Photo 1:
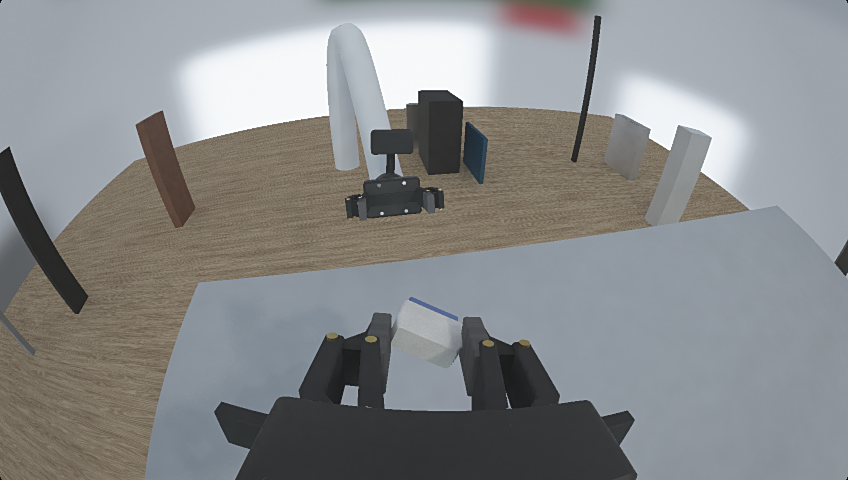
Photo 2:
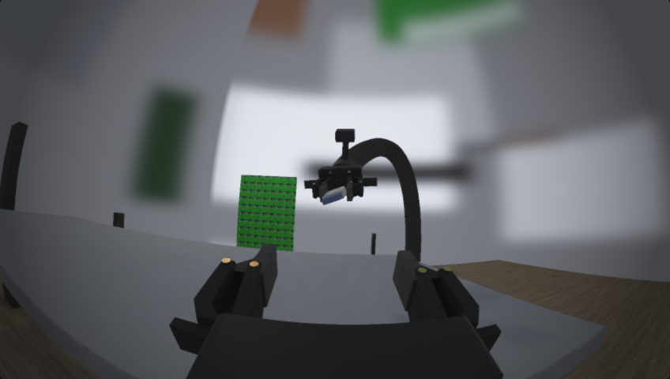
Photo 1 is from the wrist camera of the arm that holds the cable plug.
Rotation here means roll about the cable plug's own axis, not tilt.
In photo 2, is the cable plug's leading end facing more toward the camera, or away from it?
Toward
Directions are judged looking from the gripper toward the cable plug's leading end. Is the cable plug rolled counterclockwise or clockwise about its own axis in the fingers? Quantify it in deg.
Clockwise, 19.6°
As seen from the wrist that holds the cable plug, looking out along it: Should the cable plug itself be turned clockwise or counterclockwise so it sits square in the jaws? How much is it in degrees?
Counterclockwise, 19.6°
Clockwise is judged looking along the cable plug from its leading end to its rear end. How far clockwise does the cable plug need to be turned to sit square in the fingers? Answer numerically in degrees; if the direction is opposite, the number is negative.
+19.6
